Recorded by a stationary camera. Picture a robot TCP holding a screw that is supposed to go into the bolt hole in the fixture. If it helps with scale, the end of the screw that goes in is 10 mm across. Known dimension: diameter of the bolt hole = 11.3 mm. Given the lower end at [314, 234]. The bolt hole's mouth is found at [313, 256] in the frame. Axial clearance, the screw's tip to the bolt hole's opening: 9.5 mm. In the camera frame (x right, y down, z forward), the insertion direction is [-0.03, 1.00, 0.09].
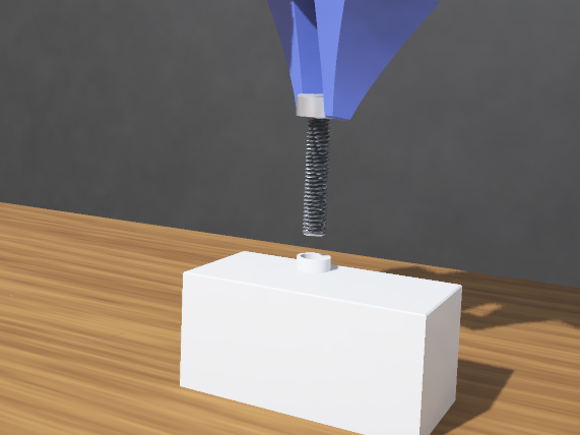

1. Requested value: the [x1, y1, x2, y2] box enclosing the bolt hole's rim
[300, 253, 327, 259]
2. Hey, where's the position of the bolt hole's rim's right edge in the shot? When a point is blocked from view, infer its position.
[327, 257]
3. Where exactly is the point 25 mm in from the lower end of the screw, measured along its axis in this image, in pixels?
[316, 173]
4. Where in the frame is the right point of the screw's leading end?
[325, 234]
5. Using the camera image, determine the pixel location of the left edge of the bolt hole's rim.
[300, 255]
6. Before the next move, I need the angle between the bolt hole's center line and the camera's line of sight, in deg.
77.5
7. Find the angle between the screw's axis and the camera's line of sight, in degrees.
78.6
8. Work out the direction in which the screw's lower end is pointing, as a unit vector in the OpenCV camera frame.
[-0.03, 0.99, 0.10]
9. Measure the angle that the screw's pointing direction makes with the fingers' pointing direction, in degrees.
9.6
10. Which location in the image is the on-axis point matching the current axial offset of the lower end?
[314, 233]
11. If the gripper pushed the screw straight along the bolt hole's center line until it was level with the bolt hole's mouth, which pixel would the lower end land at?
[313, 256]
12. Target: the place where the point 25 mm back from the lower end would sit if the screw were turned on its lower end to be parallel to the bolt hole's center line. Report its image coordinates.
[316, 173]
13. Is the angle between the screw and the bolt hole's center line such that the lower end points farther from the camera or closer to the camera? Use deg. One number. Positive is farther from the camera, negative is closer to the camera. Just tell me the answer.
0.5
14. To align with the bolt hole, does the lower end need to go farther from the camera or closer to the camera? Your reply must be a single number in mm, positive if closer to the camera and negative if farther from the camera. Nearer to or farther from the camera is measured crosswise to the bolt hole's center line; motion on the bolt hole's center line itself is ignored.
-0.9
